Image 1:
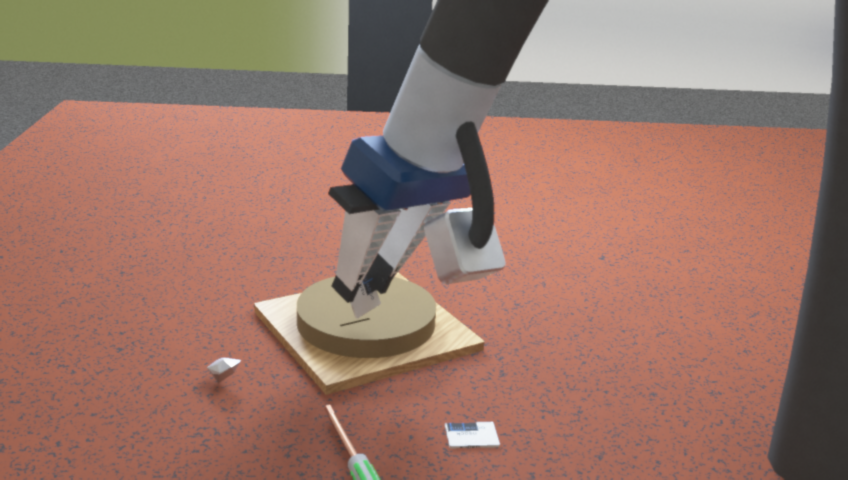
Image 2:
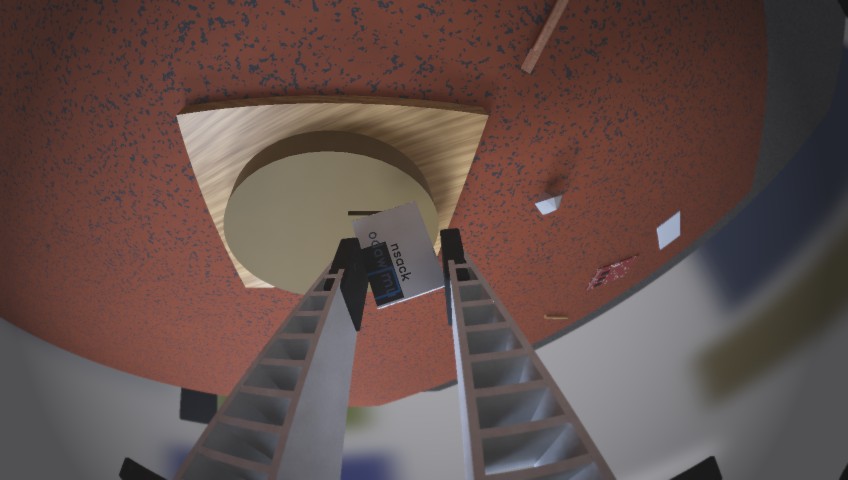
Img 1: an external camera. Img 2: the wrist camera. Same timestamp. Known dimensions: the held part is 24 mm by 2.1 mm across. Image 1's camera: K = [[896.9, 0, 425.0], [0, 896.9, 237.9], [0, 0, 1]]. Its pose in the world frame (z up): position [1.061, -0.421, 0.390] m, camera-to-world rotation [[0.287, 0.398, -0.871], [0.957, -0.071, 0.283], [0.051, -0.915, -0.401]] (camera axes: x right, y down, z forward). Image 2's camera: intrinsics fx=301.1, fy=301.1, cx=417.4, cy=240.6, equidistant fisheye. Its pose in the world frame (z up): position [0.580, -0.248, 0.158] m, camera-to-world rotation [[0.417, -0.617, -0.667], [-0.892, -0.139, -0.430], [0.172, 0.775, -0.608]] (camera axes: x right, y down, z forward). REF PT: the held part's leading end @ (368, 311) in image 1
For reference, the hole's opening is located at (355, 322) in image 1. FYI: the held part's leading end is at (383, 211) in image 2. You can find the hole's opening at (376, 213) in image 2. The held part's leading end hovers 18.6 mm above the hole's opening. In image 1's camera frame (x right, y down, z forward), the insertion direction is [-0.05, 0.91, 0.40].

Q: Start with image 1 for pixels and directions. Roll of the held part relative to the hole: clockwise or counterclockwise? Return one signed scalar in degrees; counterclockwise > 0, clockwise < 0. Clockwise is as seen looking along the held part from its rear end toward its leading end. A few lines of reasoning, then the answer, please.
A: Across its leading end, its midline runs from (356, 318) to (380, 303)
Matched to the hole, that would run from (354, 318) to (382, 304)
So it's rolled about 15° counterclockwise
Answer: 15

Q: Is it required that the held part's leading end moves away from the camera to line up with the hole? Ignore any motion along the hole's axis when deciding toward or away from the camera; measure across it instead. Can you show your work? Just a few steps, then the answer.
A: Image 1: leading end at (368, 311), hole at (355, 322)
Image 2: leading end at (383, 211), hole at (376, 213)
Let g be the gap along the axis, d the offset away from image 1's camera, and s the offset to the right in image 1
s ≈ 9.6 mm
In image 1 it looks 7.9 mm out along the axis: 0.87 g + 0.49 d = 7.9
In image 2 it looks 2.8 mm across the axis (right is positive): -0.61 d - 0.8 s = 2.8
Solving: g = 18.8 mm, d = -17.2 mm
Answer: yes

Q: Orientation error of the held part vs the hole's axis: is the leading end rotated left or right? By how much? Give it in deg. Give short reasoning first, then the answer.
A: Leading end at (368, 311)
10 mm back along its center line: (364, 298)
If it were straight, that would be at (369, 298)
The difference has a component of 4.8 px left
At about 1.41 px/mm, that's 4.8 / 1.41 = 3.4 mm
Its rear end leans asin(3.4 / 10) = 20° that way, so its leading end points right
Answer: right, 20 deg

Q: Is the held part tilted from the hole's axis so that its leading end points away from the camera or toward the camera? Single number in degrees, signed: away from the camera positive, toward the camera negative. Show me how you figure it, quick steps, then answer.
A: Leading end at (368, 311)
10 mm back along its center line: (364, 298)
If it were straight, that would be at (369, 298)
The difference has a component of 1.0 px away from the camera
At about 0.65 px/mm, that's 1.0 / 0.65 = 1.5 mm
Its rear end leans asin(1.5 / 10) = 9° that way, so its leading end points toward the camera
Answer: -9

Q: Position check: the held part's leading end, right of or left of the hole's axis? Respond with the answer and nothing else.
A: right

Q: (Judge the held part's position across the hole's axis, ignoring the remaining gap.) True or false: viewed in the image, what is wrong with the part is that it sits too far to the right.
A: True
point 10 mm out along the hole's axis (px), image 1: (355, 310)
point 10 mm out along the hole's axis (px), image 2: (377, 230)
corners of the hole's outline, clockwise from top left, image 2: (348, 211), (403, 210), (402, 215), (348, 215)
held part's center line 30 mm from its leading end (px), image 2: (410, 291)
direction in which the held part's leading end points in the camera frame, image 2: [-0.33, -0.90, 0.29]
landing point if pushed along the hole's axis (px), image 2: (379, 178)
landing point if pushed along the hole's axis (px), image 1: (367, 334)

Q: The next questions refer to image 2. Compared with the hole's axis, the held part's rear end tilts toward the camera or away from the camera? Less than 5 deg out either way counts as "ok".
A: away

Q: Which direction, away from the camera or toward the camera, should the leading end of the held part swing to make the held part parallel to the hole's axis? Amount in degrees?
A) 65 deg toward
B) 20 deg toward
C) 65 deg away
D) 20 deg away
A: D
